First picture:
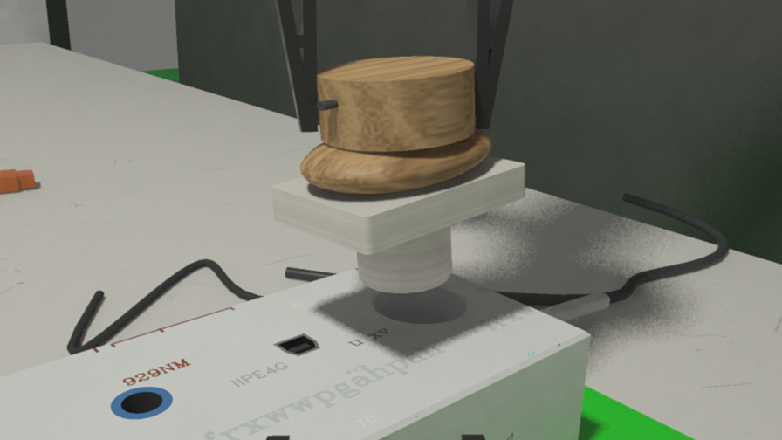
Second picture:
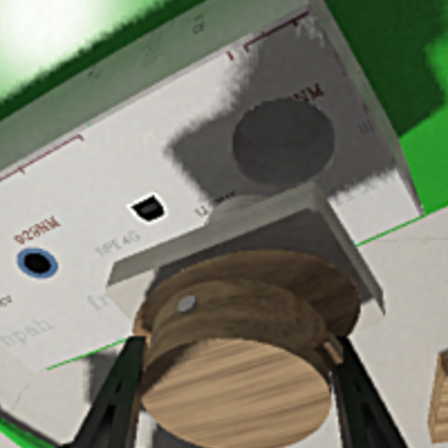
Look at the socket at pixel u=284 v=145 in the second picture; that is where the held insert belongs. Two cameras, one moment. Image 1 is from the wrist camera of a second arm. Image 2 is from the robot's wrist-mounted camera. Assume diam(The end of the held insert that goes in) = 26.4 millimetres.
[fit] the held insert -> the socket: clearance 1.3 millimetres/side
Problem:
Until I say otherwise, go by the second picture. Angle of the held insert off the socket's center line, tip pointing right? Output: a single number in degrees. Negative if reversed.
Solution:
5
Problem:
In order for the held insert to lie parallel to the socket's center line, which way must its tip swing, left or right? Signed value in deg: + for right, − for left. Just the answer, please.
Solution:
-5
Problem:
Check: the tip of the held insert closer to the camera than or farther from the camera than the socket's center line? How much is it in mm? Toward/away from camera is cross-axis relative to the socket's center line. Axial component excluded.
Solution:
16 mm farther
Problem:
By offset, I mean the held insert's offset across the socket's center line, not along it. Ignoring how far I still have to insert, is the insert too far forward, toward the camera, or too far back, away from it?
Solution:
It's too far back.
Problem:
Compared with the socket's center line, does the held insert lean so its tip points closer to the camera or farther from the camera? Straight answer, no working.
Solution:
Farther
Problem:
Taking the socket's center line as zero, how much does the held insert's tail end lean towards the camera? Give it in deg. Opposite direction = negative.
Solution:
2
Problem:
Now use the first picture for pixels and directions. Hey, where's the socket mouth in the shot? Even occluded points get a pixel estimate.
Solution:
(419, 301)
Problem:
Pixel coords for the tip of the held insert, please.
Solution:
(405, 274)
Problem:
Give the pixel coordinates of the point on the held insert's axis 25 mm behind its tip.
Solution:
(400, 189)
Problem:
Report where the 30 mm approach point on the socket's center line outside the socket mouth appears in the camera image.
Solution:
(424, 210)
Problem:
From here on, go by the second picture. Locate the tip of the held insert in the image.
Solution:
(252, 231)
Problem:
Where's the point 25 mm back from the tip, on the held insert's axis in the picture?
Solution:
(245, 295)
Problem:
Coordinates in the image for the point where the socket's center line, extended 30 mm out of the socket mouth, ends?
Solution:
(291, 212)
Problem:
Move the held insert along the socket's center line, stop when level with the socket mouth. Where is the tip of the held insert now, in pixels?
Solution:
(251, 193)
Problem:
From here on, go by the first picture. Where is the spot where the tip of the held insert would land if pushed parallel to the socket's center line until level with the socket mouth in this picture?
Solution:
(403, 328)
